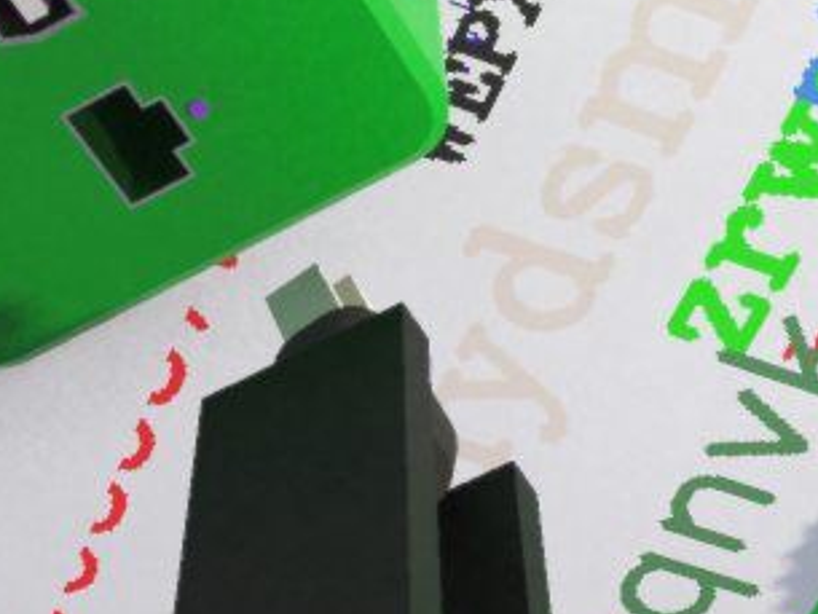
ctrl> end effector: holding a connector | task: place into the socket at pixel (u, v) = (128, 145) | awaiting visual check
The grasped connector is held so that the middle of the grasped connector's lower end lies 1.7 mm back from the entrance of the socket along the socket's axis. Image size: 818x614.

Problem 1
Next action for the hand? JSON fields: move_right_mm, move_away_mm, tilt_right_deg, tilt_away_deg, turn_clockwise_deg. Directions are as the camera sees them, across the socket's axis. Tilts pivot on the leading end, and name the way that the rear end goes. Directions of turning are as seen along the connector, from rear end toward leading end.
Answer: {"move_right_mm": -21.6, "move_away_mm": -18.2, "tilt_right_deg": -12, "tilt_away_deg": 12, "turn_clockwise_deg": 0}
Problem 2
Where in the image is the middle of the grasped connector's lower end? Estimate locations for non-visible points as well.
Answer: x=318, y=319
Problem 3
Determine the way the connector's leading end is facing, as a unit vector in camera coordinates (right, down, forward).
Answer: [-0.25, -0.25, 0.93]
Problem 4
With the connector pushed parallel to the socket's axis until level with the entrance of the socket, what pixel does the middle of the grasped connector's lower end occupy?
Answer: x=318, y=310
